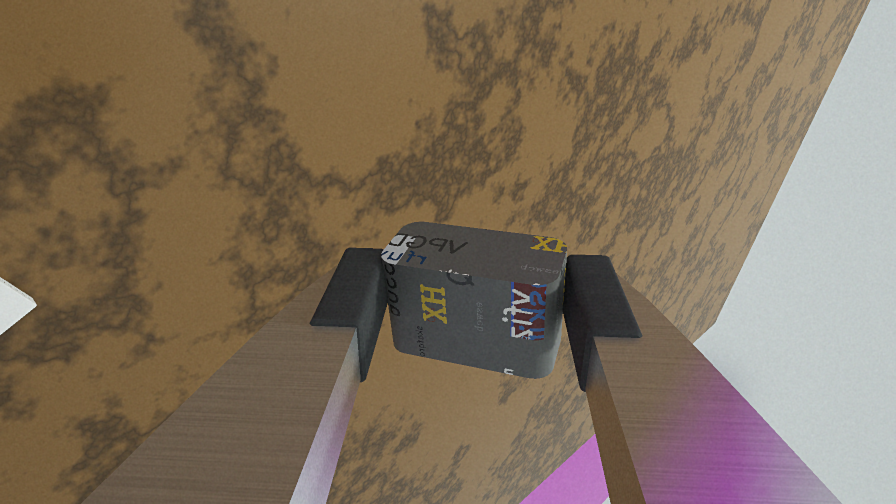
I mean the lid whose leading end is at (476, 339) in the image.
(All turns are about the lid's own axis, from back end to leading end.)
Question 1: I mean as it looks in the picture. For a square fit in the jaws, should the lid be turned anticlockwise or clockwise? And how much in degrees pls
anticlockwise, 16°
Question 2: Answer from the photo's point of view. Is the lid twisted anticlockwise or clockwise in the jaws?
clockwise
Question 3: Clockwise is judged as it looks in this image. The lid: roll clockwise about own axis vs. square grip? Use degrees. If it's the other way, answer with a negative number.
16
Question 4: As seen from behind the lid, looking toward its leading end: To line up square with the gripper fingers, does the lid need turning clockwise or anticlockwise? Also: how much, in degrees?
anticlockwise, 16°
